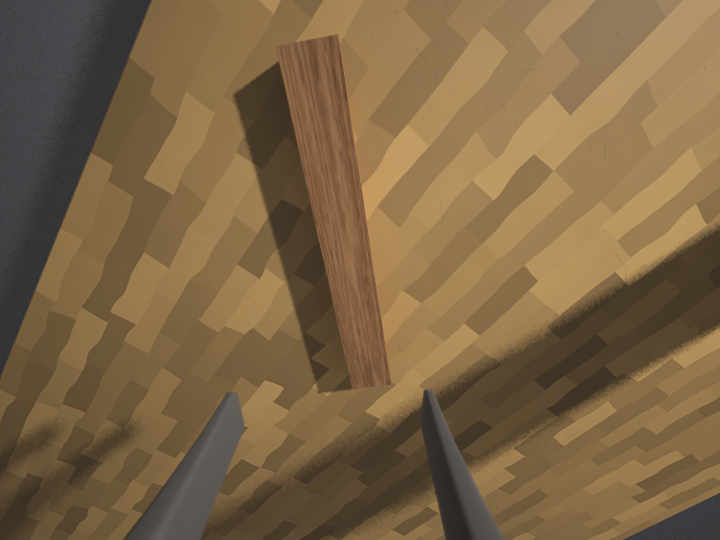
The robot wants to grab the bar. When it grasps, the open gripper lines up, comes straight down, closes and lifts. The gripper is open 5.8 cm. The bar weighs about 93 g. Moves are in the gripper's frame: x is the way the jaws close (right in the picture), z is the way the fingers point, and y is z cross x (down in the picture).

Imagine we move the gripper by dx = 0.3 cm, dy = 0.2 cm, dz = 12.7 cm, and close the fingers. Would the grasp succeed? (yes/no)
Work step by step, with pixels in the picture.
Open fingertips: (309, 263) and (391, 261)
Their height above the table: 0.8 cm
Way in: clear.
The fingers overlap it by 1.3 cm from their tips.
Width at the pads: 3.4 cm
Once gripped, the pads press on it about 10° from head-on.
Weight: about 93 g
Center of mass: (347, 249), 1.1 cm horizontally from the middle of where it's gripped
The pads can hold that.
Answer: yes
